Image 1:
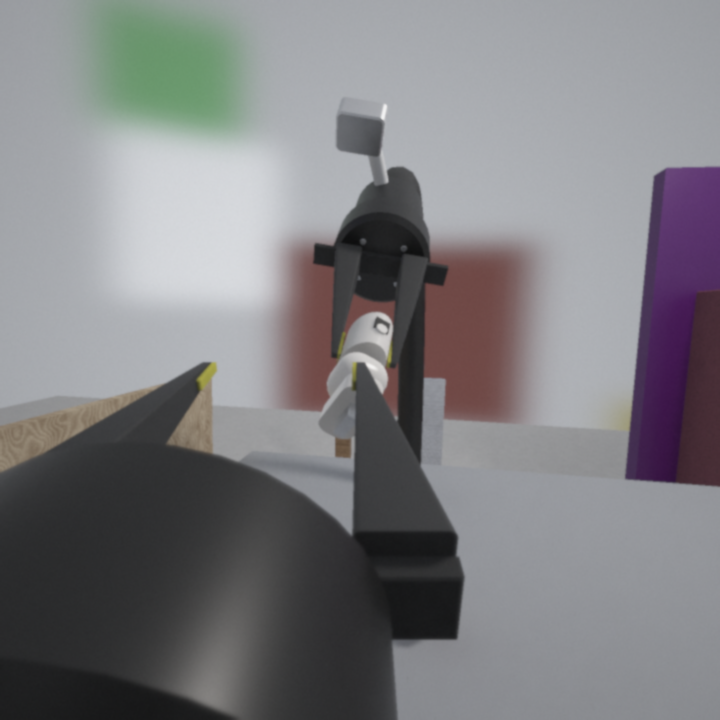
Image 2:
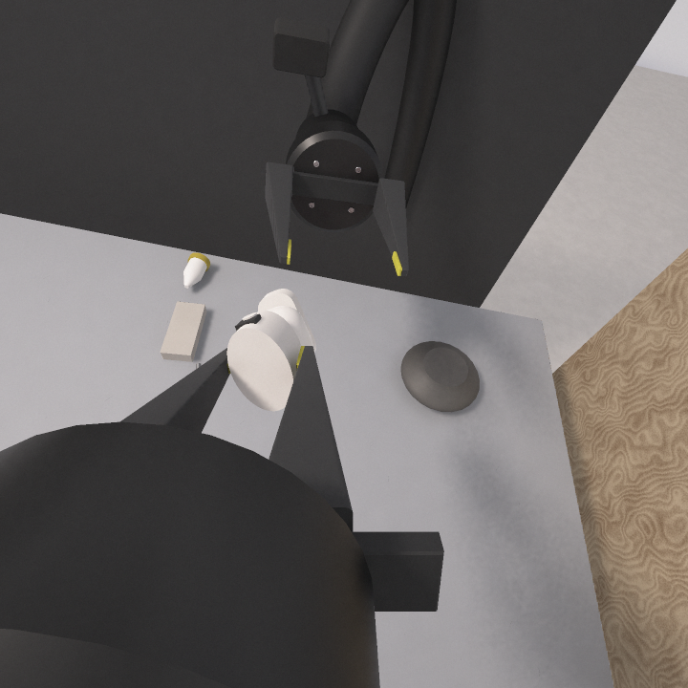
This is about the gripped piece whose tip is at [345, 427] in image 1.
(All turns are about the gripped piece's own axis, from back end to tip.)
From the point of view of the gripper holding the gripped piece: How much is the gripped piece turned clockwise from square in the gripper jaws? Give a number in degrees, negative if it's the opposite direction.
-21.0
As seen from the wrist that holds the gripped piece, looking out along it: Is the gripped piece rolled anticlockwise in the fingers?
Yes
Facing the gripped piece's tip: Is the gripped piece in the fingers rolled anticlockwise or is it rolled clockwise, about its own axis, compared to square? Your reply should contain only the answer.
Clockwise
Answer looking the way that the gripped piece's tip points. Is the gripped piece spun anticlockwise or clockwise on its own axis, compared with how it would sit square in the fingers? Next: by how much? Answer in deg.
Anticlockwise, 21.0°
